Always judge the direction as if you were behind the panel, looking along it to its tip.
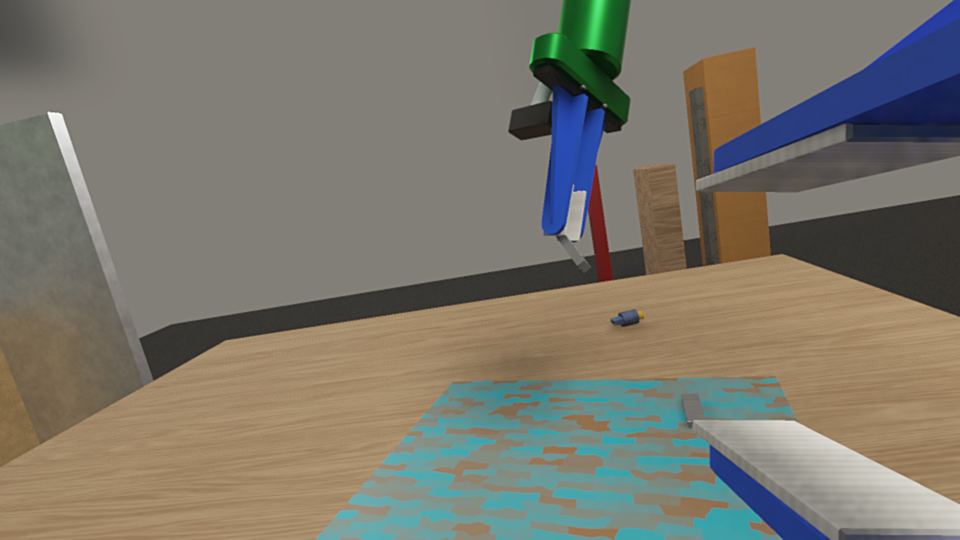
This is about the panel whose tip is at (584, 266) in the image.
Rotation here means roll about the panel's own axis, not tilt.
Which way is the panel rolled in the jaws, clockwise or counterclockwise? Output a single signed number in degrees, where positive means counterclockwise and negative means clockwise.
15
